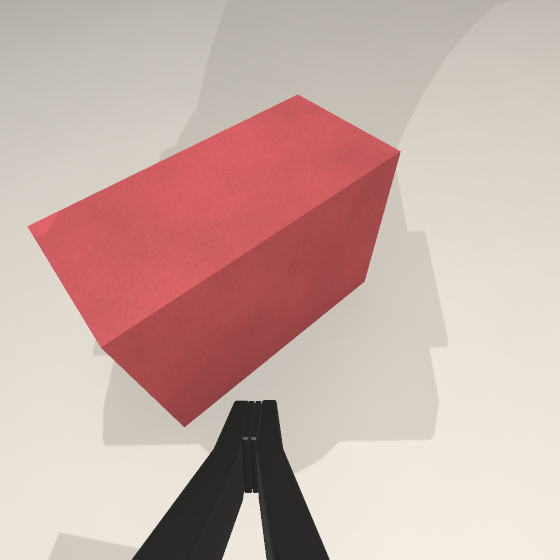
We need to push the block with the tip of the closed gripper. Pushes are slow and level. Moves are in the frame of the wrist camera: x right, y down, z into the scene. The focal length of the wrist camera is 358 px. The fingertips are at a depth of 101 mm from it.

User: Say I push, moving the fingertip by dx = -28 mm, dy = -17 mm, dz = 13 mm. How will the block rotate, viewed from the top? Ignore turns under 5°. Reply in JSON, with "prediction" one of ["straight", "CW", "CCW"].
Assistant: {"prediction": "CW"}

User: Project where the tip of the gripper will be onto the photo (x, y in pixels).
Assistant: [173, 353]
